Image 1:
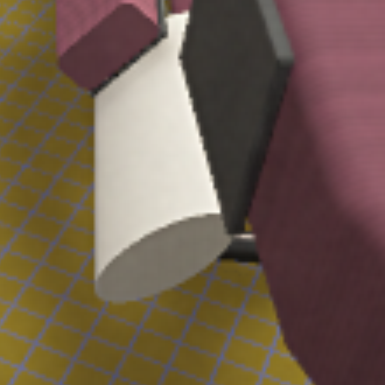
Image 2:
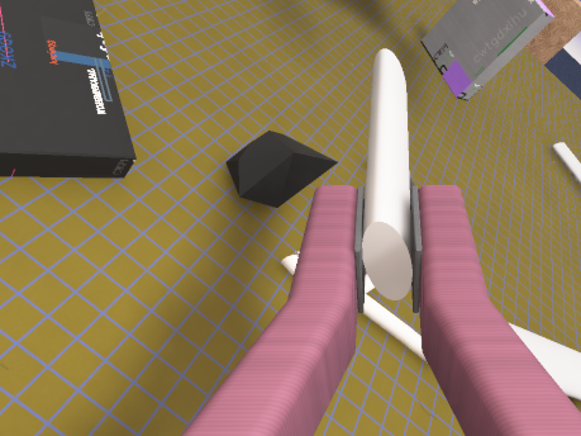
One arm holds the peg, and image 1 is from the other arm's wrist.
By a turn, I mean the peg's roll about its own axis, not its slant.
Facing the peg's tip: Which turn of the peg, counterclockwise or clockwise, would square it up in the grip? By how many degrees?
8° counterclockwise
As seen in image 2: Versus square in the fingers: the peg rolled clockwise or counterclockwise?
counterclockwise
